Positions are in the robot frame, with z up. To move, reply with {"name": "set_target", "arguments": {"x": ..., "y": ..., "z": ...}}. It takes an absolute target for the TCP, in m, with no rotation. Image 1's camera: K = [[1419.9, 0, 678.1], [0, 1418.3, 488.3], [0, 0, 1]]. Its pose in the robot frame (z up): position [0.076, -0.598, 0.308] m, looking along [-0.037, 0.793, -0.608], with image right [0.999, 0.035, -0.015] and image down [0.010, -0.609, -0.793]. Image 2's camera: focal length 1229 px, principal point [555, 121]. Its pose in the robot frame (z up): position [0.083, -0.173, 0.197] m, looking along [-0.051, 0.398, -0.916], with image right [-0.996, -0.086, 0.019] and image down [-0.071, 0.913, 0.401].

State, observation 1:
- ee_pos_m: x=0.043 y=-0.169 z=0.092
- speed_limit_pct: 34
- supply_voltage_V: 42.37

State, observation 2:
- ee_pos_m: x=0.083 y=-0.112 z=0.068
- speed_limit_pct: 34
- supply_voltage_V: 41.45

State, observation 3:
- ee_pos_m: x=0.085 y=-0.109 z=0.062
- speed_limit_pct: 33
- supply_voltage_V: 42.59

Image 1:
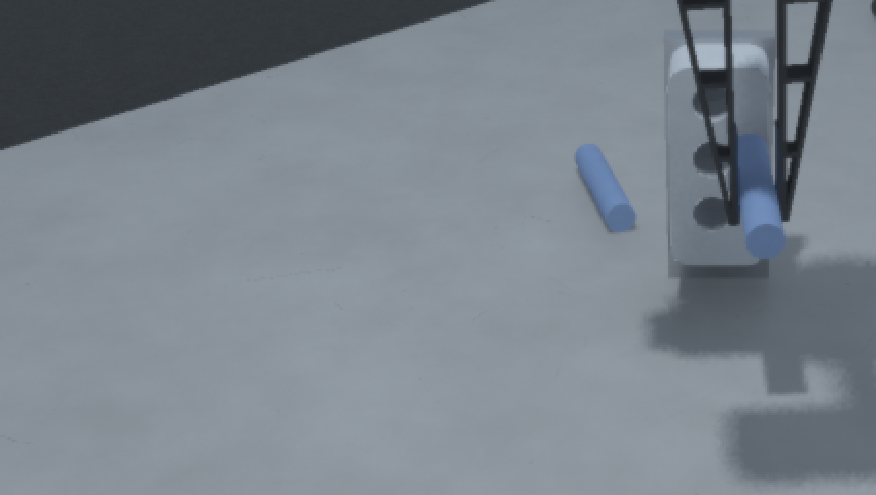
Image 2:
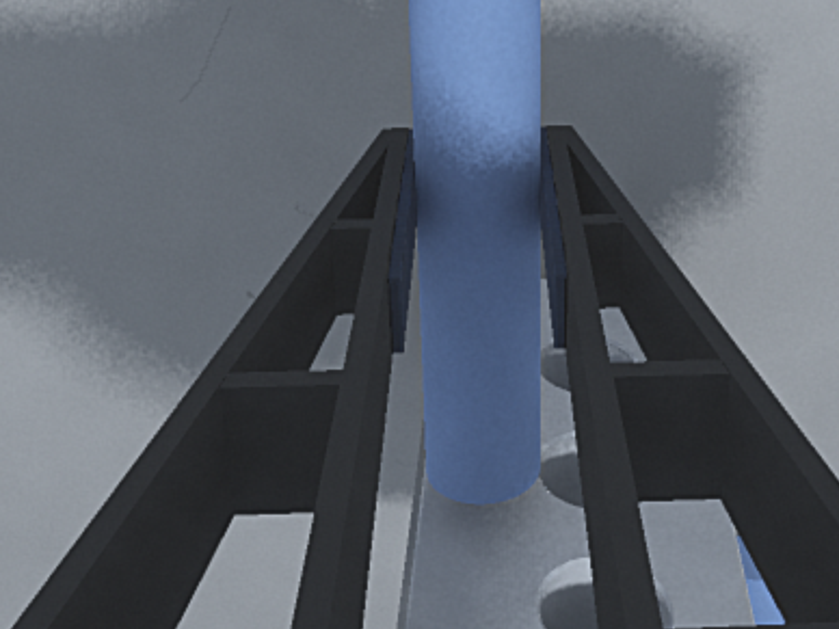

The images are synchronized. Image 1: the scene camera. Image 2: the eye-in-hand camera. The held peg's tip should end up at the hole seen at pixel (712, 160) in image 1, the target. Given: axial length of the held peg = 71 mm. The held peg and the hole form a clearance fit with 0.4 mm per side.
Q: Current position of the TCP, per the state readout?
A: x=0.085 y=-0.109 z=0.062

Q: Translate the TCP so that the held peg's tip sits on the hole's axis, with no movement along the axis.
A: {"name": "set_target", "arguments": {"x": 0.070, "y": -0.109, "z": 0.056}}

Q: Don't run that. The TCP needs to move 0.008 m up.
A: {"name": "set_target", "arguments": {"x": 0.085, "y": -0.109, "z": 0.070}}

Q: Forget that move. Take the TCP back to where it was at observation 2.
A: {"name": "set_target", "arguments": {"x": 0.083, "y": -0.112, "z": 0.068}}
